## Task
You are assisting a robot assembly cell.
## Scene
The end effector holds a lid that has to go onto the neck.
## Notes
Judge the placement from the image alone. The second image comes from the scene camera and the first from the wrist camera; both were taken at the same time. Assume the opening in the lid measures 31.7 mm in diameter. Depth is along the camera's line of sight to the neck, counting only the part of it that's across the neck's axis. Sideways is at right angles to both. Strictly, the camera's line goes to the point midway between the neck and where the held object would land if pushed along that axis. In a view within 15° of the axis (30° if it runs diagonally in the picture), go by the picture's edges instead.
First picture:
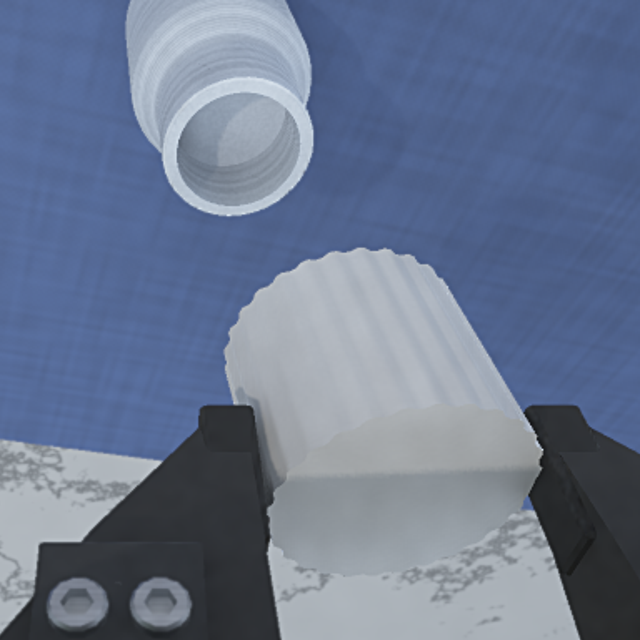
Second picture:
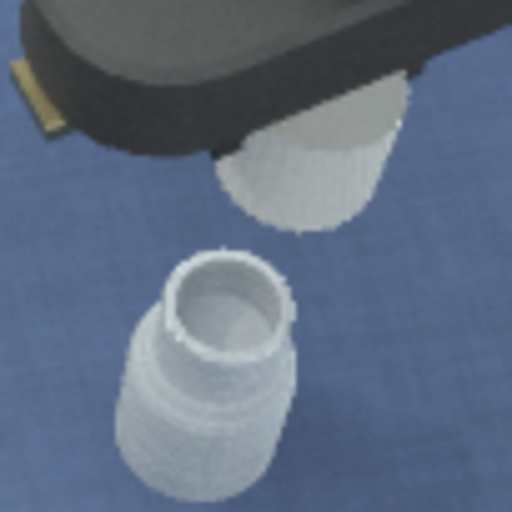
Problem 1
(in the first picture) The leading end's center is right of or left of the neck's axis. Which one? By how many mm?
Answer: right, 6.9 mm
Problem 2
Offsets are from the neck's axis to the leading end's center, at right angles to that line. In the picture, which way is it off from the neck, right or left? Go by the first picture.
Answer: right
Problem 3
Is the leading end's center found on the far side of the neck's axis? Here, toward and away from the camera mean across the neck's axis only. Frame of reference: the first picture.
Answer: yes
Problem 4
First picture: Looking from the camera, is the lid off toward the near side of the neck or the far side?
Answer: Far side
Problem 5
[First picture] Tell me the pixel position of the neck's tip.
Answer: (238, 152)
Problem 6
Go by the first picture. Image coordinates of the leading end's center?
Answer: (337, 343)
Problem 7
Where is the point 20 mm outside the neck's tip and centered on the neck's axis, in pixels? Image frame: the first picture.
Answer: (252, 205)
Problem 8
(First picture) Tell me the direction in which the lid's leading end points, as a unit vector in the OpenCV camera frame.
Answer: [-0.11, -0.71, 0.70]
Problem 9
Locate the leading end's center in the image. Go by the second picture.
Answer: (295, 162)
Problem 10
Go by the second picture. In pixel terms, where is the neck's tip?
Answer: (228, 305)
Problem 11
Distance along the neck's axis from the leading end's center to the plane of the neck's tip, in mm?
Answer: 58.4 mm
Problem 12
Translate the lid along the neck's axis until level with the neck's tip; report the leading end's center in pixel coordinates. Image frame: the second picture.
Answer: (258, 295)
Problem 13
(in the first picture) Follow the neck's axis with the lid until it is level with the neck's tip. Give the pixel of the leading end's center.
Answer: (275, 153)
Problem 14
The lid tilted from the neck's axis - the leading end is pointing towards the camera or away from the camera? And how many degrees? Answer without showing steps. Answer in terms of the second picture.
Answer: towards, 2°
